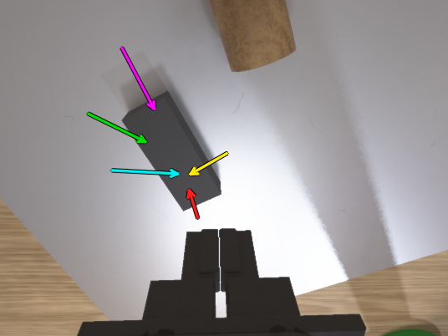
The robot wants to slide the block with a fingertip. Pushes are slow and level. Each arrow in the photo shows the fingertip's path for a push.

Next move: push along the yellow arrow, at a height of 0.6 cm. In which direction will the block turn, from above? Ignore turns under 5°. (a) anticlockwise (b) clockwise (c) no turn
b
